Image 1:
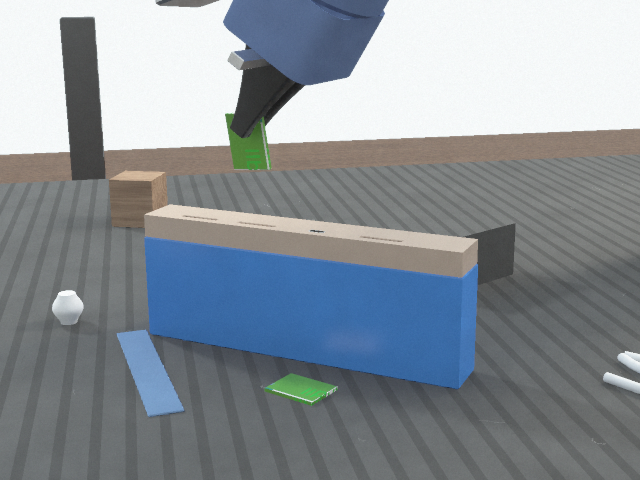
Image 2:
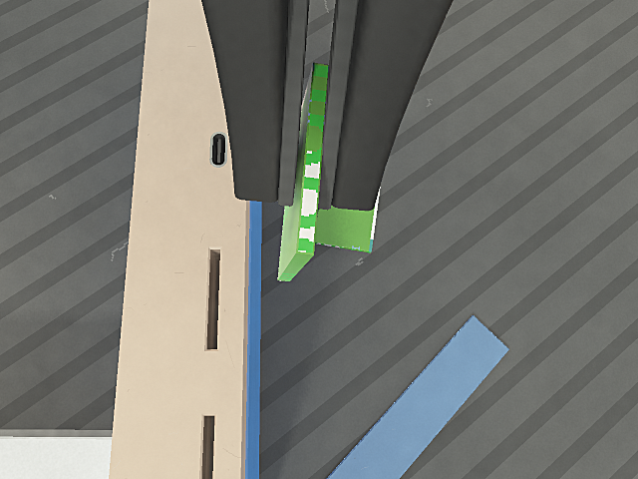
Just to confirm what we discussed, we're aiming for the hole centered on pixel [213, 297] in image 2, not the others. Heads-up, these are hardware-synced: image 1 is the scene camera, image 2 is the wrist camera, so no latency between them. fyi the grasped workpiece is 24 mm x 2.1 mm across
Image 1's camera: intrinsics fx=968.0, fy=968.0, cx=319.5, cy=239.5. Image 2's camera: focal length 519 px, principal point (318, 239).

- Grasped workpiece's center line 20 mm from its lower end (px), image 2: (302, 183)
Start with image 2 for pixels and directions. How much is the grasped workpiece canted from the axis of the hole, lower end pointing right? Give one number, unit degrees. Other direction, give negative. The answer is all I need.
-4.7
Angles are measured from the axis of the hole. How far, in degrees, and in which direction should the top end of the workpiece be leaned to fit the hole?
4.7° to the left
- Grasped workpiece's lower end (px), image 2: (289, 214)
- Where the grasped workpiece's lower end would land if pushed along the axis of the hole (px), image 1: (254, 233)
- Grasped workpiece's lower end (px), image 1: (252, 169)
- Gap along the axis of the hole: 36.8 mm
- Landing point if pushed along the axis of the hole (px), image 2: (288, 262)
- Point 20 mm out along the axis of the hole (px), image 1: (255, 190)
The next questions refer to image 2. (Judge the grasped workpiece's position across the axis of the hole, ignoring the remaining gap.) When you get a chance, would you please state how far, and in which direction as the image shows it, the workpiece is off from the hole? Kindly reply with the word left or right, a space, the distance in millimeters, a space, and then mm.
right 17.8 mm
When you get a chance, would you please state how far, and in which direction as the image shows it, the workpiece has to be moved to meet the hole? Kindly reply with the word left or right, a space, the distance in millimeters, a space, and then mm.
left 17.8 mm
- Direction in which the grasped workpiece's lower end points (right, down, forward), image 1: [0.14, 0.95, 0.30]
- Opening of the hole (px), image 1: (256, 224)
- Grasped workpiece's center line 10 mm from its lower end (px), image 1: (249, 151)
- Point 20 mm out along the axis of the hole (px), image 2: (200, 280)
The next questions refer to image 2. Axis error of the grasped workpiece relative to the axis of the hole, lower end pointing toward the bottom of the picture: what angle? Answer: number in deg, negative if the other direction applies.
-5.9
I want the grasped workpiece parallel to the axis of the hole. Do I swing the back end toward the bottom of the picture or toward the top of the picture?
Up
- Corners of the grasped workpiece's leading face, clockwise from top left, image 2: (289, 150), (301, 151), (289, 281), (277, 280)
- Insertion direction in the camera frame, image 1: [0.01, 0.96, 0.27]
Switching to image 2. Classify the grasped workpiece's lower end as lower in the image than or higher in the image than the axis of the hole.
Higher
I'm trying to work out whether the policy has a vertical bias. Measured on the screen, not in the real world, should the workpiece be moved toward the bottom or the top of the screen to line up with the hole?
Bottom
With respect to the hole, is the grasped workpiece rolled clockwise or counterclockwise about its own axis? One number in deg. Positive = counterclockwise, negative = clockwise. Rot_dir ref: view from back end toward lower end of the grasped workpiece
-5.2
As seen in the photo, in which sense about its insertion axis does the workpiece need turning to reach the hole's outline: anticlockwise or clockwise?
anticlockwise
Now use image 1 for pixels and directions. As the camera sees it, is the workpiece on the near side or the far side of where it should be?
the near side
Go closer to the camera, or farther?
Farther.
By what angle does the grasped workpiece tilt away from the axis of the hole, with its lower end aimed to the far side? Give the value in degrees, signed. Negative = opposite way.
+1.0
